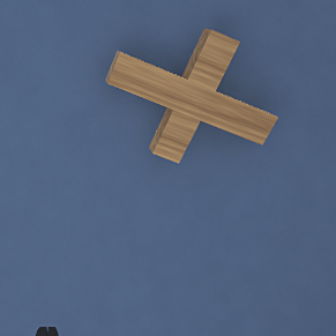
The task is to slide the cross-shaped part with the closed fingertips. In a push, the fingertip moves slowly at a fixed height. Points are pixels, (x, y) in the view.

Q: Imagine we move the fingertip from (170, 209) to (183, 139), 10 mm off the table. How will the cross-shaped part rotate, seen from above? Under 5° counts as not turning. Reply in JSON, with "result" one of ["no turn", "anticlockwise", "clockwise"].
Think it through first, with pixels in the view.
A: In the view, it goes mostly up.
The center of mass is at (191, 98).
The push's line passes through the center of mass.
Pushing up, through the center of mass, slides it with almost no turn.
Answer: {"result": "no turn"}
